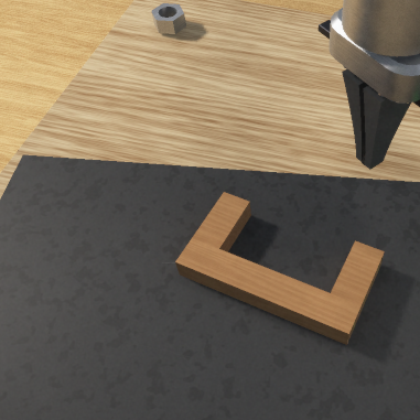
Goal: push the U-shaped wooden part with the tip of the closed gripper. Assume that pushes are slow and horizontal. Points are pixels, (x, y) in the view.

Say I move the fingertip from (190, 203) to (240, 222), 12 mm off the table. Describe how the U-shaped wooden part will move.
It slides, and turns clockwise by about 10° (seen from above).

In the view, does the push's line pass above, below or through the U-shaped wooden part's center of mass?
Above it
